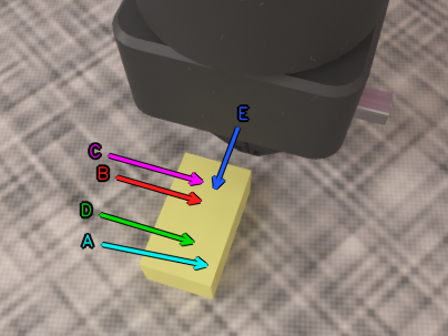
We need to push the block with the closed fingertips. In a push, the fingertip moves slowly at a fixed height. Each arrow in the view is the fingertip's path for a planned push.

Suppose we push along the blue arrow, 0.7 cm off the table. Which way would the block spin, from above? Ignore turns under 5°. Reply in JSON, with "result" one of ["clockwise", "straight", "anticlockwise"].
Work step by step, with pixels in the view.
The push goes from (237, 128) to (215, 187).
In the view, it goes mostly down.
The center of mass is at (198, 225).
The push's line passes through the center of mass.
Pushing down, through the center of mass, slides it with almost no turn.
Answer: {"result": "straight"}
